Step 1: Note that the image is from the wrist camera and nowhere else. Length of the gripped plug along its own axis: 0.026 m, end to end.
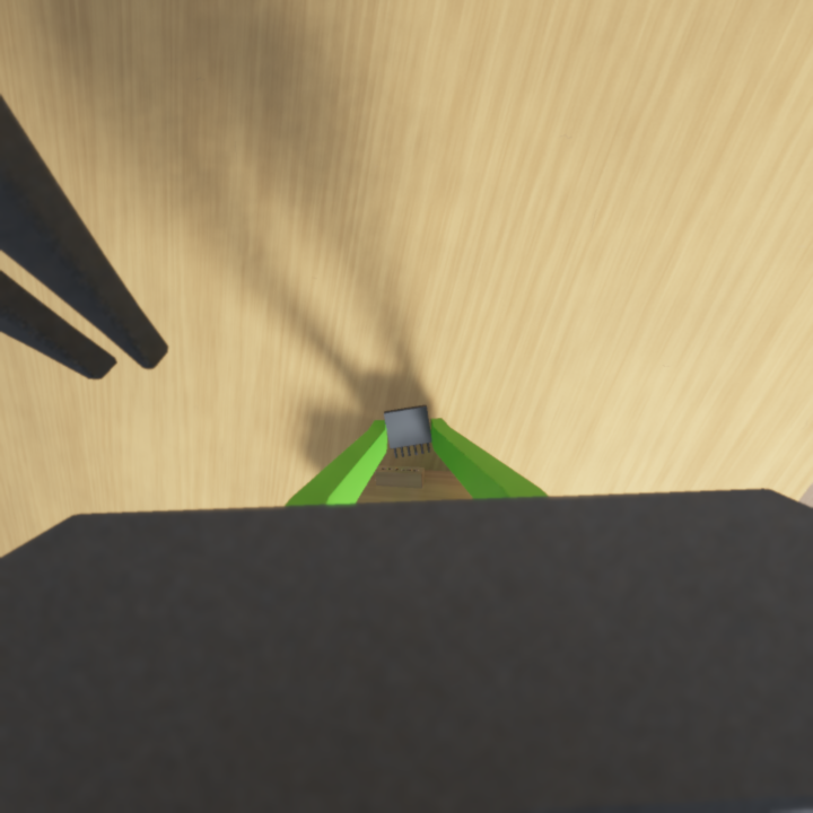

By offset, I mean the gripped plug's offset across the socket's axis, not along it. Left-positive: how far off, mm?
-7.5 mm
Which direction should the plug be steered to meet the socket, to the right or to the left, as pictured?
It should be steered to the left.
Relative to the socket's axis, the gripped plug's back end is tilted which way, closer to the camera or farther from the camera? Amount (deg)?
Farther, 1.6 deg
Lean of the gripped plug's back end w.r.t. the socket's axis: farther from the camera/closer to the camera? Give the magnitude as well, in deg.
Farther, 1.6 deg
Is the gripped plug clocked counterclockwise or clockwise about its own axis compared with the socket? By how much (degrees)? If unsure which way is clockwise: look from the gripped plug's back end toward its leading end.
Counterclockwise, 15.2 deg
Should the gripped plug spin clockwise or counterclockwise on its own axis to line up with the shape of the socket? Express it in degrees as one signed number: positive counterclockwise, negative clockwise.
-15.2
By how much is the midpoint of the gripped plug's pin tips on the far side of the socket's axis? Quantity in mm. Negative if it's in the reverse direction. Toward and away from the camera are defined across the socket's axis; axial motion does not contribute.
2.3
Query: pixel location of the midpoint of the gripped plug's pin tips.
(412, 455)
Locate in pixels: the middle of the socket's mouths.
(399, 469)
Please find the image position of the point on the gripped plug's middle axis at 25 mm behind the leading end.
(405, 409)
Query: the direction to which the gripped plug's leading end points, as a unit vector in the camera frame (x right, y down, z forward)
[0.16, 0.96, 0.25]
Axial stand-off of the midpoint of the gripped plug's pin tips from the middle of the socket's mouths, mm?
6.6 mm
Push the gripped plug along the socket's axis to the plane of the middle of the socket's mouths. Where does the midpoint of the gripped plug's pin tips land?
(413, 466)
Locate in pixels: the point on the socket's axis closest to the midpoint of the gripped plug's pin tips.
(398, 457)
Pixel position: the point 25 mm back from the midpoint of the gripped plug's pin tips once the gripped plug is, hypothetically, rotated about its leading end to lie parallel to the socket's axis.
(410, 409)
